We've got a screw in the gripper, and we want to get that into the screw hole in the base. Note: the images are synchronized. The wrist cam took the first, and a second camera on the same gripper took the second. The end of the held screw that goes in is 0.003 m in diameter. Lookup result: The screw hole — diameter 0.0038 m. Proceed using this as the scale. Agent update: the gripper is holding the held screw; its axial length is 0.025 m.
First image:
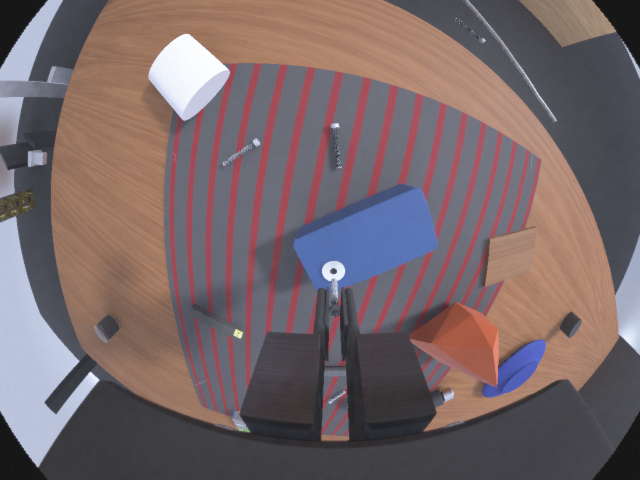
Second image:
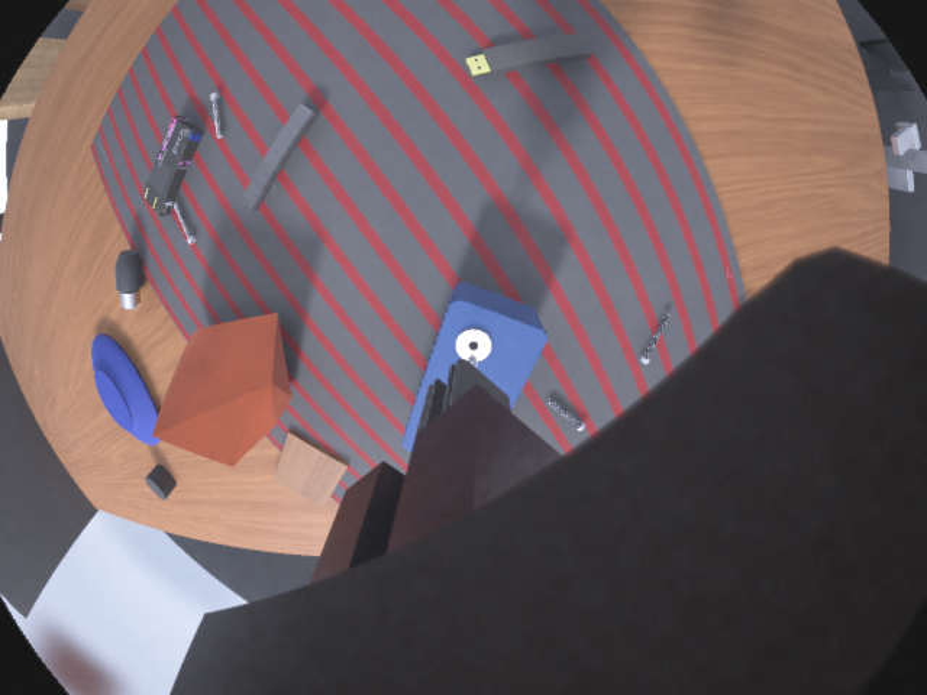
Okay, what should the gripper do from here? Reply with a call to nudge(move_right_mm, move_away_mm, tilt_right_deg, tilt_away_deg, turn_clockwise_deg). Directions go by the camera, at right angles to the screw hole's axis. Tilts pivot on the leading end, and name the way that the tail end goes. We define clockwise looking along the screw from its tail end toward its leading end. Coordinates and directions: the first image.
nudge(-0.1, -0.1, 0, 0, 0)
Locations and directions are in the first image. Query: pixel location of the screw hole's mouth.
(333, 271)
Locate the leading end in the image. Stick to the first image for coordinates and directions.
(334, 280)
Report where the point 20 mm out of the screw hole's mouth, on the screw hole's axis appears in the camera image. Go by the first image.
(334, 291)
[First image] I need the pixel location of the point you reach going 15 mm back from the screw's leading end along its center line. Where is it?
(334, 297)
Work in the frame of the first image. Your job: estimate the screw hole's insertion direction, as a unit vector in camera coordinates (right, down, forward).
[0.04, -0.33, 0.94]
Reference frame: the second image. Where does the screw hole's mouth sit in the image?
(473, 345)
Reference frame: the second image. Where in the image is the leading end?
(472, 358)
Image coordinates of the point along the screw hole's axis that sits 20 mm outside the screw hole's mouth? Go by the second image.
(471, 374)
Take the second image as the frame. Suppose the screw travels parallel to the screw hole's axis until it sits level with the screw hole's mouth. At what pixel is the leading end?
(473, 346)
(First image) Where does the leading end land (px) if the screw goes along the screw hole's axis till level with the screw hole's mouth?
(333, 271)
